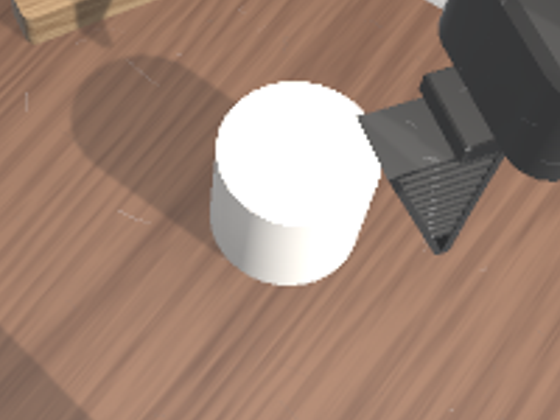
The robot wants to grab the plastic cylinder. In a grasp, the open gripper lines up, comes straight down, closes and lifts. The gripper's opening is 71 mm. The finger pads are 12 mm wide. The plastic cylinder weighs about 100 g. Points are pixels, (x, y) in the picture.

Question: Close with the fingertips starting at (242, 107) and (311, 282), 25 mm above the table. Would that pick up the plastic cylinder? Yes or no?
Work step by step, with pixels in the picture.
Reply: Way in: clear.
The fingers overlap it by 25 mm from their tips.
Width at the pads: 53 mm
Once gripped, the pads press on it head-on.
Weight: about 100 g
Center of mass: (291, 185), 6 mm horizontally from the middle of where it's gripped
The pads can hold that.
Answer: Yes
